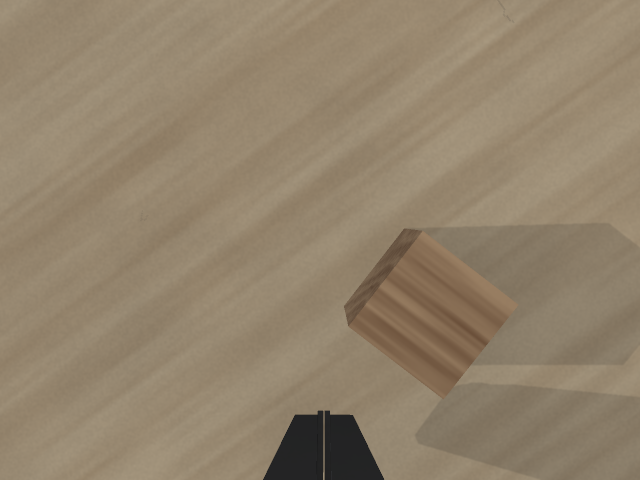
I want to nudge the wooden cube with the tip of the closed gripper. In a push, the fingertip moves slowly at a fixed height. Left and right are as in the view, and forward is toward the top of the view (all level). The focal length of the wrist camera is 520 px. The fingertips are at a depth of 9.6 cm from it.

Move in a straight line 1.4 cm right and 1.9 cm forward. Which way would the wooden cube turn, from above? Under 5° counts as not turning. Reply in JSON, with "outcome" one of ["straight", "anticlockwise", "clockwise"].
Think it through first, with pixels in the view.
The push goes from (323, 438) to (399, 338).
In the view, it goes mostly up.
The center of mass is at (421, 305). Projected to the push's height, it's at (425, 308).
The push's line passes through the center of mass.
Pushing up, through the center of mass, slides it with almost no turn.
Answer: {"outcome": "straight"}

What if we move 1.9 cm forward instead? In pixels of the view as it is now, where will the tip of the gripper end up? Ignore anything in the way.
(323, 337)

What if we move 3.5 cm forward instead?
(323, 247)

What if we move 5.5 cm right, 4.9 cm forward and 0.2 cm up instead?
(636, 171)

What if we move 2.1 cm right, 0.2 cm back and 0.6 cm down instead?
(429, 433)
